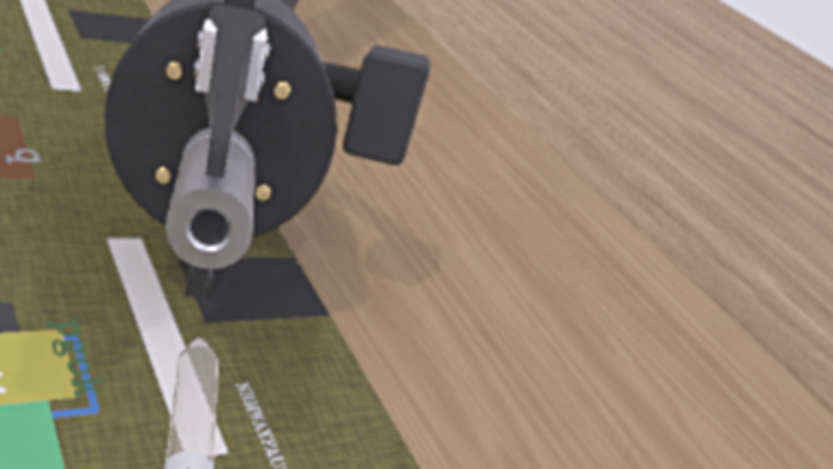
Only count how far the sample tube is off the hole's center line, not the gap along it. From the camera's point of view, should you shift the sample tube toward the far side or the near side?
The near side
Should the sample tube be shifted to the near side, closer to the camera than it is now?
Yes
